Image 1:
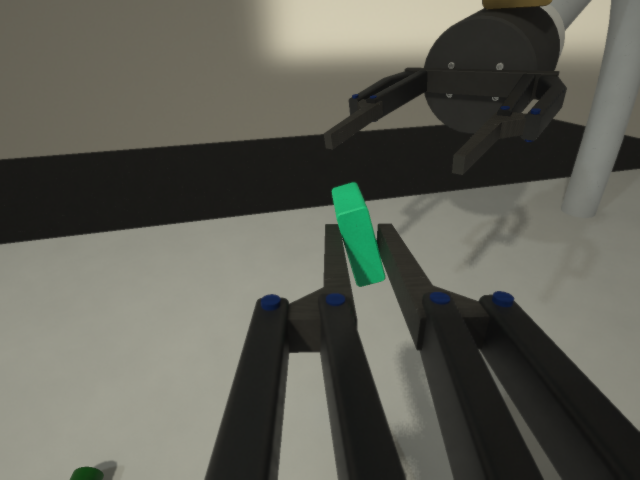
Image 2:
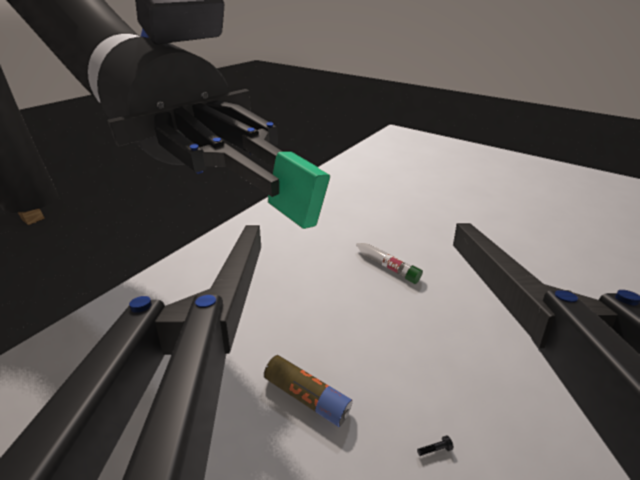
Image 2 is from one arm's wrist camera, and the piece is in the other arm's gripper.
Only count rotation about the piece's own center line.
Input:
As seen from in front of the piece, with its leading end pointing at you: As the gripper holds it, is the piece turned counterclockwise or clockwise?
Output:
clockwise
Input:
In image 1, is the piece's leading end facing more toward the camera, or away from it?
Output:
away
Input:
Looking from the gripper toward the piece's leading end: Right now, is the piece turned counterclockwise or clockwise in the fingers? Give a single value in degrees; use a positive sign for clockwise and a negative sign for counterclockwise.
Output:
-16.6
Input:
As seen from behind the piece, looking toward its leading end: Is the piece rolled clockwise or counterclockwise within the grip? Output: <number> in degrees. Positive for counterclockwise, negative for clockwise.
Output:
16.6
